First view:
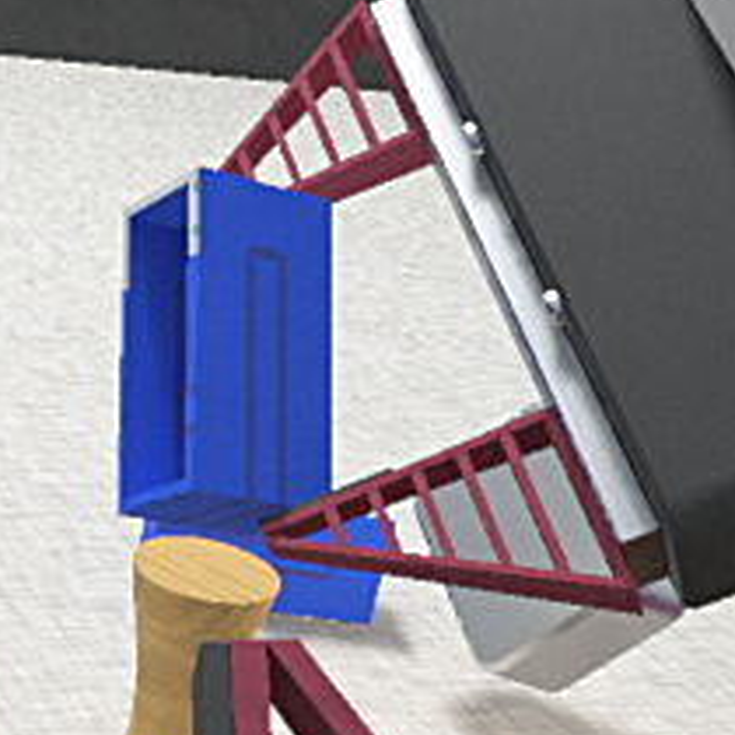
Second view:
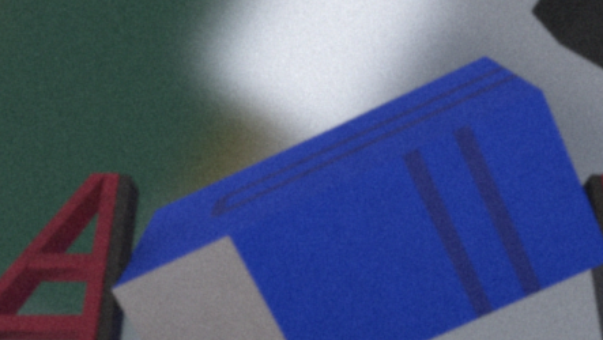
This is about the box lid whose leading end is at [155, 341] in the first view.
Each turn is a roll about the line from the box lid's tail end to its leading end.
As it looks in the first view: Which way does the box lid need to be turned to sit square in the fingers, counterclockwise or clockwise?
Counterclockwise

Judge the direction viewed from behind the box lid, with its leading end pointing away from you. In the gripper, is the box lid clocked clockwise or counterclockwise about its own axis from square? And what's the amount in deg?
Counterclockwise, 25 degrees

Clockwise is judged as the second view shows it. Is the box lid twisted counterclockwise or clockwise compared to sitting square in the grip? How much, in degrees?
Counterclockwise, 25 degrees

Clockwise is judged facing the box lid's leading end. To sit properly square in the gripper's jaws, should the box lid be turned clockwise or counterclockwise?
Counterclockwise
